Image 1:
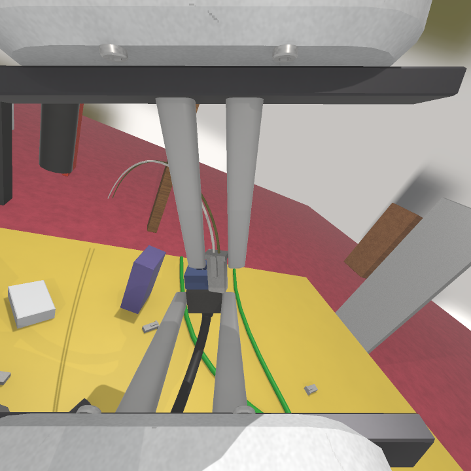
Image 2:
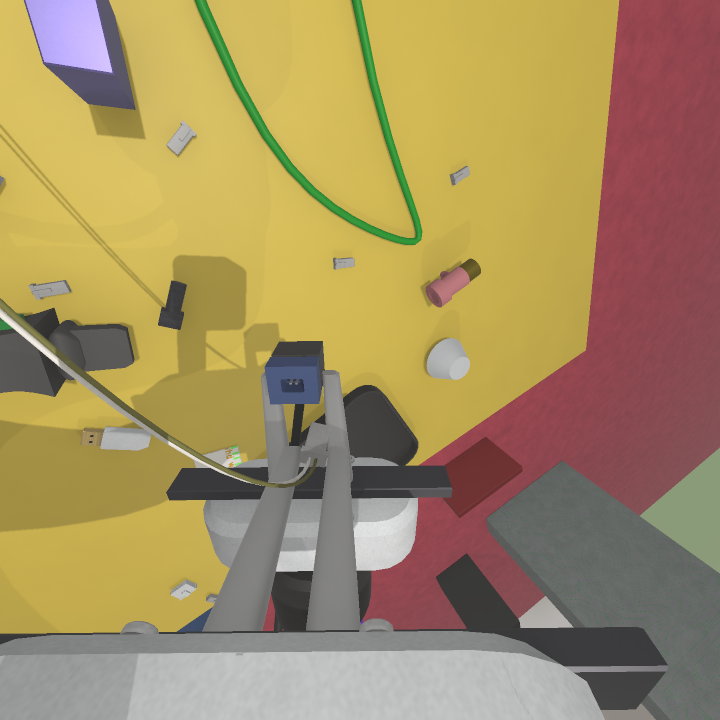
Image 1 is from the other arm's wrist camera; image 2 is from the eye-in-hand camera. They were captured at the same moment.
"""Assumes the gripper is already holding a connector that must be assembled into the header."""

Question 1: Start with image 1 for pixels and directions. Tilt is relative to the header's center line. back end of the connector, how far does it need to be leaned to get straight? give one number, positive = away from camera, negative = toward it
-3.3°

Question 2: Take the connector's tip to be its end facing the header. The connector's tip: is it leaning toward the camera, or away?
toward

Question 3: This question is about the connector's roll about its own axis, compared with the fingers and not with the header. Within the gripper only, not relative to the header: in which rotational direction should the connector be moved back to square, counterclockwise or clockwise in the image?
Counterclockwise

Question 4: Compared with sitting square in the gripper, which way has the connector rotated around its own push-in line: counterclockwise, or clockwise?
It has rotated clockwise, by 15.5 degrees.

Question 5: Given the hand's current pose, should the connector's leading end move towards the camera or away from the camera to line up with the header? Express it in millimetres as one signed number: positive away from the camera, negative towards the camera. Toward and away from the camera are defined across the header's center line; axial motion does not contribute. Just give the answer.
18.5

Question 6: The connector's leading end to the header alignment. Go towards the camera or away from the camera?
away

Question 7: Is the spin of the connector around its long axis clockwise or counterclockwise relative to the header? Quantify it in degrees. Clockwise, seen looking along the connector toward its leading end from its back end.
15.5° clockwise

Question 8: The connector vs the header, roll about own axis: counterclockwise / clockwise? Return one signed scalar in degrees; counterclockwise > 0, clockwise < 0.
-15.5
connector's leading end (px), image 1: [218, 289]
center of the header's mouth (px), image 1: [204, 267]
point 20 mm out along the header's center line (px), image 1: [201, 228]
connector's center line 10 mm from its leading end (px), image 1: [217, 268]
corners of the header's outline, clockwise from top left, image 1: [197, 264], [213, 264], [211, 270], [195, 270]
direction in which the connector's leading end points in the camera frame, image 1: [0.01, 0.93, 0.37]
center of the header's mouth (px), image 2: [292, 385]
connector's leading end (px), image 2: [319, 428]
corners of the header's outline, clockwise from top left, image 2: [280, 379], [303, 379], [304, 392], [282, 392]
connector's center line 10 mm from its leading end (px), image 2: [315, 445]
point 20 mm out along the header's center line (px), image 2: [279, 421]
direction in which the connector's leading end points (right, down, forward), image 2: [0.01, -0.39, 0.92]
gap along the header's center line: 0.3 mm
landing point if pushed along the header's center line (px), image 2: [319, 428]
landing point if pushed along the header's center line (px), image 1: [218, 290]

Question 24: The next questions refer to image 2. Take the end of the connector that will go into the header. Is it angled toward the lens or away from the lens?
Away from the lens
